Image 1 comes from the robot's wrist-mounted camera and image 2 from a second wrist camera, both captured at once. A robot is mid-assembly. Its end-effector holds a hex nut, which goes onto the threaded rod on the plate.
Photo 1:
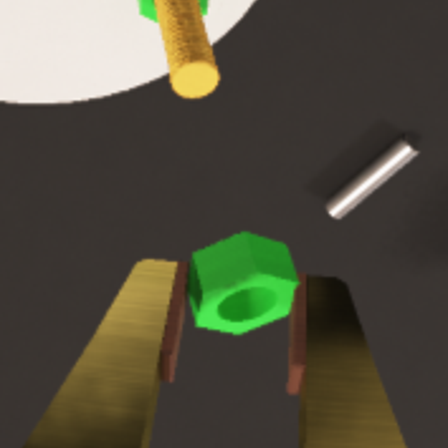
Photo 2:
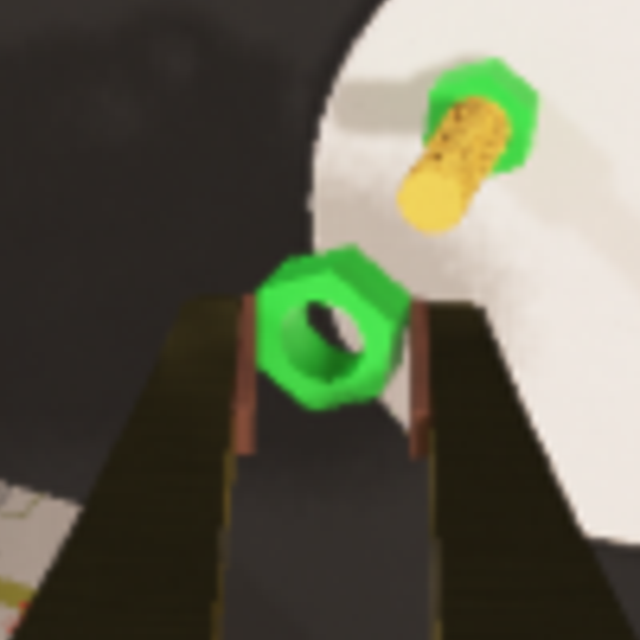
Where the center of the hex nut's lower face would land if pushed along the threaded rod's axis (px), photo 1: [195, 94]
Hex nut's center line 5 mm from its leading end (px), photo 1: [244, 293]
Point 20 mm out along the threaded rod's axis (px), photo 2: [383, 277]
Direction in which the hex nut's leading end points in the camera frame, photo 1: [-0.22, -0.75, 0.62]
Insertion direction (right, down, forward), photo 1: [-0.18, -0.75, 0.63]
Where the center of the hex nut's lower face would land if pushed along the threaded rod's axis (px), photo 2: [431, 177]
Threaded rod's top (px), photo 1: [195, 80]
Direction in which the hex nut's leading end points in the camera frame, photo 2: [0.34, -0.39, 0.85]
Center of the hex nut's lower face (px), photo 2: [344, 311]
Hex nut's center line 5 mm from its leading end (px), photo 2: [327, 334]
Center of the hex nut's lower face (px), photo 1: [235, 263]
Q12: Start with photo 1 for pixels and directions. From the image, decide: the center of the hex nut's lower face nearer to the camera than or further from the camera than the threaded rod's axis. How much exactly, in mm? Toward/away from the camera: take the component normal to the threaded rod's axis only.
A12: Further, 3.0 mm
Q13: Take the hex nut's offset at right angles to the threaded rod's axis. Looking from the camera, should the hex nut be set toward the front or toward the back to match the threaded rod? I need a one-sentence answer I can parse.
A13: It should be set toward the front.
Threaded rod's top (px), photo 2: [430, 202]
